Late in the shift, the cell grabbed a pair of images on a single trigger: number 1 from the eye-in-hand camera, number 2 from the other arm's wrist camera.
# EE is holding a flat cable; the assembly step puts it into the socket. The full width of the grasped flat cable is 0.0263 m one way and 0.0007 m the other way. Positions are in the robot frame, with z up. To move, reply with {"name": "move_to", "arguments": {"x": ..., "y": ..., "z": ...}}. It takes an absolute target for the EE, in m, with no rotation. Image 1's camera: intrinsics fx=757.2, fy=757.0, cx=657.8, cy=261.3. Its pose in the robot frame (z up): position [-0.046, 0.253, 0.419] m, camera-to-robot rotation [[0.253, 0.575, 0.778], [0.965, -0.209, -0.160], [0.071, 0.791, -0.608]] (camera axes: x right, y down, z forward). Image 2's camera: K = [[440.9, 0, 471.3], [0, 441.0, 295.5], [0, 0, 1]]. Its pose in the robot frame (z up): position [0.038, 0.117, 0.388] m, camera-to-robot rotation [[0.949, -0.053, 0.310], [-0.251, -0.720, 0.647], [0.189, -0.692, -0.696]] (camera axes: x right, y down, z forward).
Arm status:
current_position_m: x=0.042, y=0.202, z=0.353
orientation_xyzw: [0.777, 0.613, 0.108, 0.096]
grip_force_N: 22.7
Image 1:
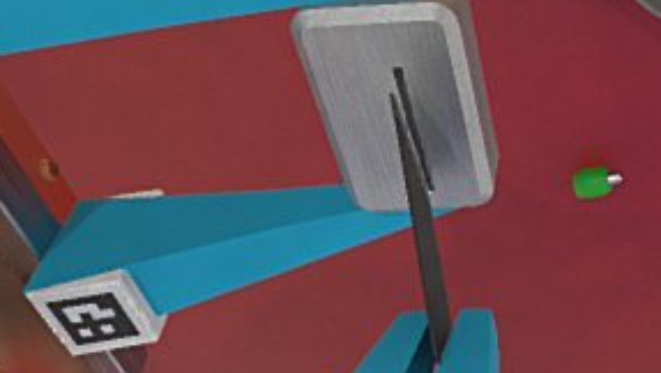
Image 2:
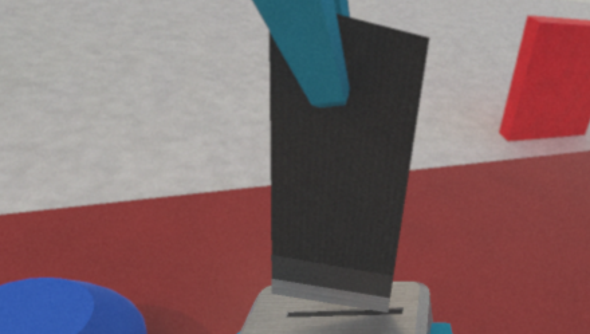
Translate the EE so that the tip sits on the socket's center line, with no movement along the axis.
{"name": "move_to", "arguments": {"x": 0.044, "y": 0.201, "z": 0.353}}

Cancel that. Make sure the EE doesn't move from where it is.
{"name": "move_to", "arguments": {"x": 0.042, "y": 0.202, "z": 0.353}}
